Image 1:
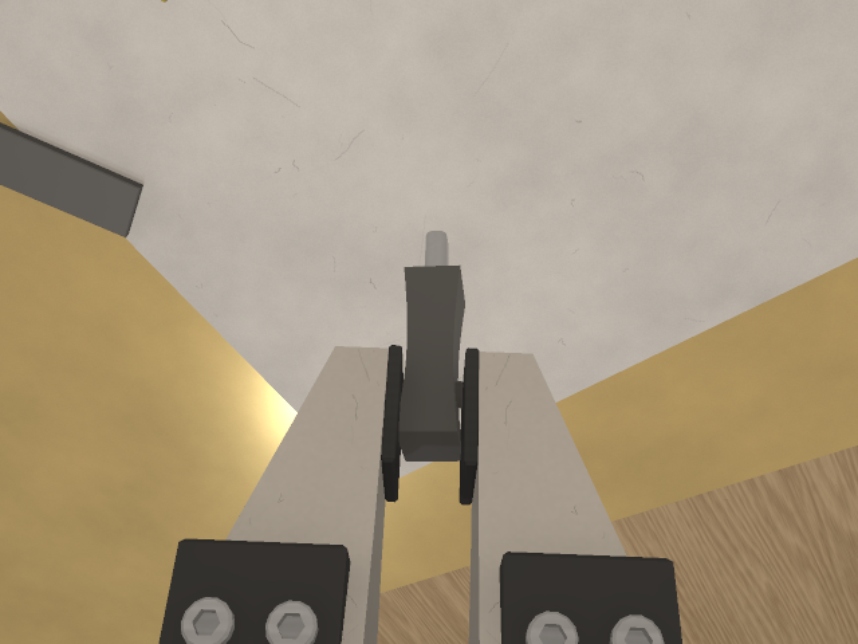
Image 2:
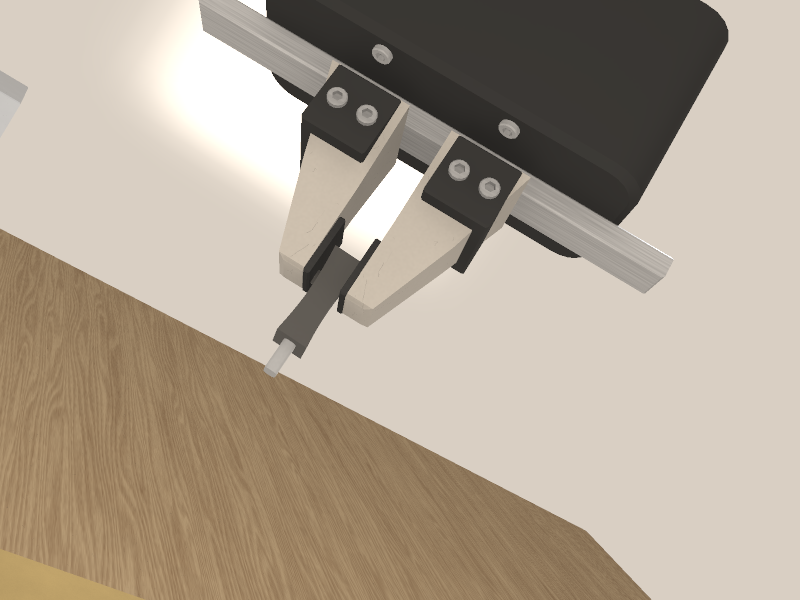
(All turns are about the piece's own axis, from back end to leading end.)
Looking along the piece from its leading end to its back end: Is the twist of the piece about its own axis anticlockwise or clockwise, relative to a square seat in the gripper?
Clockwise
